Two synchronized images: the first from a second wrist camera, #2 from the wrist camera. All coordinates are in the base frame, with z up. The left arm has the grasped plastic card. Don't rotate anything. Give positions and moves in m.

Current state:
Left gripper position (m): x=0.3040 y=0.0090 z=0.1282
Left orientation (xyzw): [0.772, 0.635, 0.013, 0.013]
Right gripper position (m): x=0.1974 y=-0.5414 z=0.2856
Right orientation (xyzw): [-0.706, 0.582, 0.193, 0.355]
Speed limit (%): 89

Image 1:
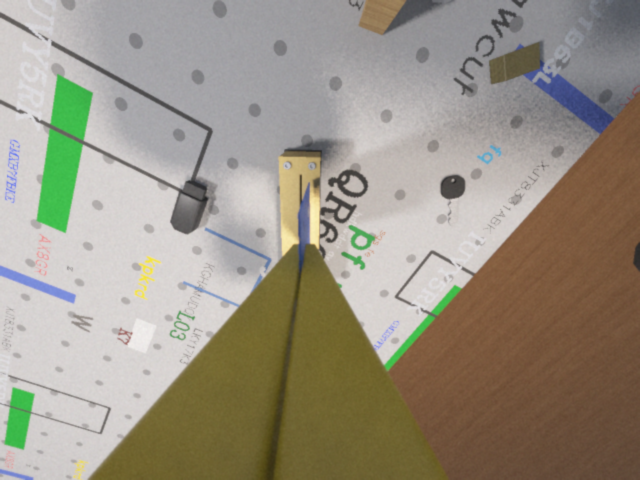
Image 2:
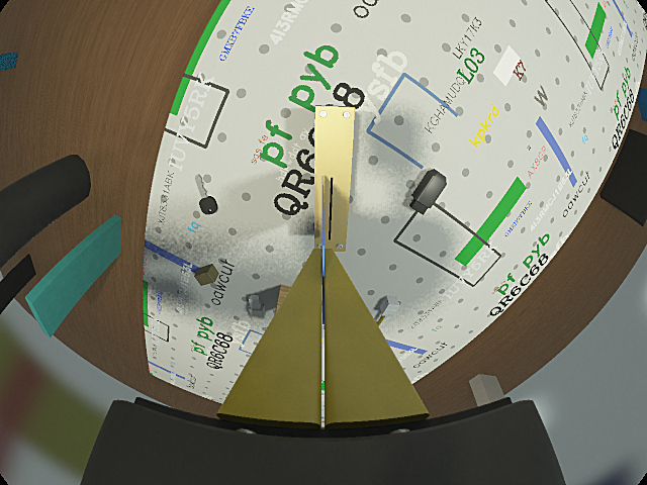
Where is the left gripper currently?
x=0.3040 y=0.0090 z=0.1282

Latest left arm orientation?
[0.772, 0.635, 0.013, 0.013]
